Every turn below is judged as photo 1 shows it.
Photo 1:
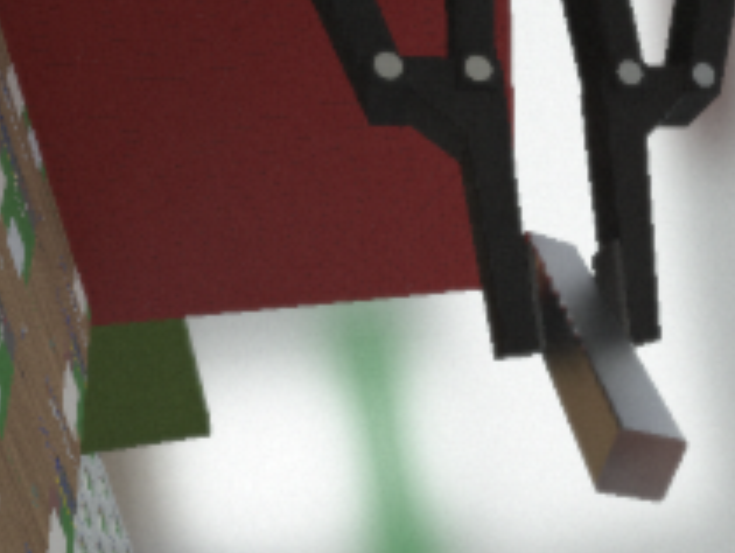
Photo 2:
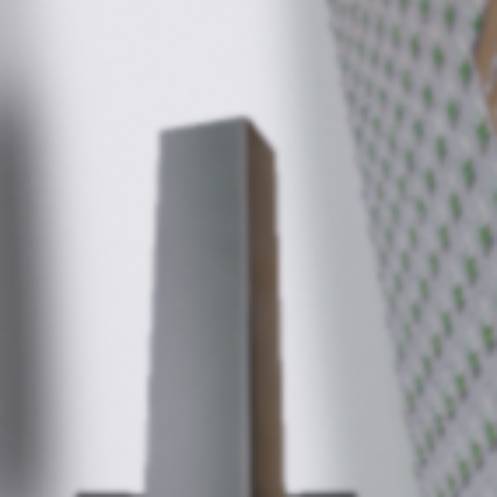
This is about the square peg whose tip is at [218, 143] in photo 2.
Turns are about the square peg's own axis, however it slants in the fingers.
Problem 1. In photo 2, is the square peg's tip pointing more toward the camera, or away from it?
Away

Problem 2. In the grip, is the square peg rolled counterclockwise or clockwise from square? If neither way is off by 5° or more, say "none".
Clockwise

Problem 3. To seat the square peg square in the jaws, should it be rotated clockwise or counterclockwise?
Counterclockwise
